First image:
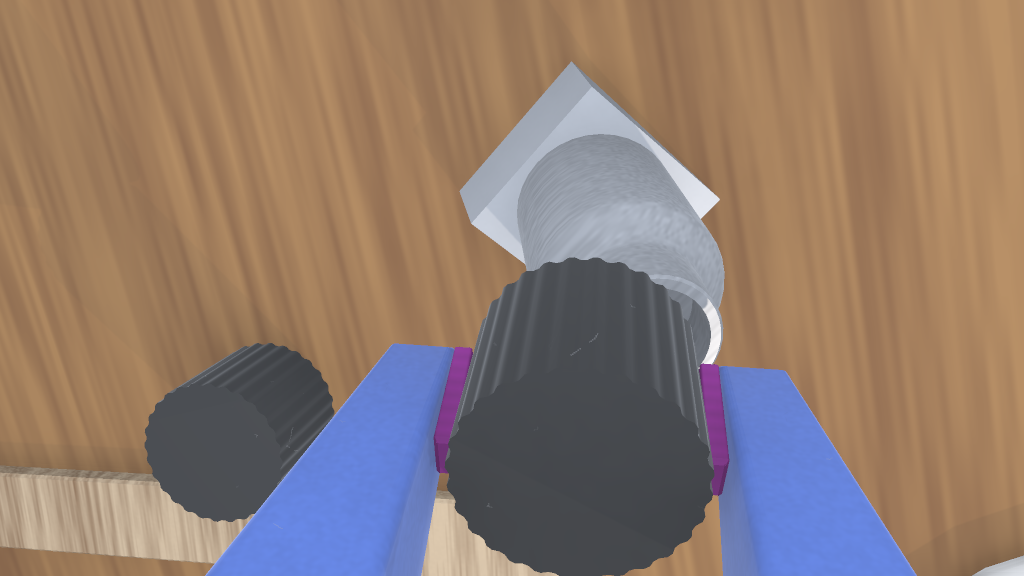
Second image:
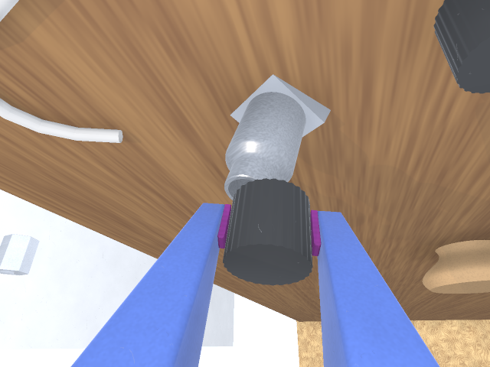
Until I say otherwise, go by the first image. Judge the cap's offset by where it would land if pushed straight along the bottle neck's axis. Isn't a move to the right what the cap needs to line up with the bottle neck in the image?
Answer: Yes
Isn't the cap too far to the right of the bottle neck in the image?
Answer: No
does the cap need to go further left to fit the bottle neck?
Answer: no
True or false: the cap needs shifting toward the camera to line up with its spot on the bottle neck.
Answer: False
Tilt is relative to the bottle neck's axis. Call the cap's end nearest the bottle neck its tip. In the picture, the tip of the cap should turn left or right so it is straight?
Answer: left
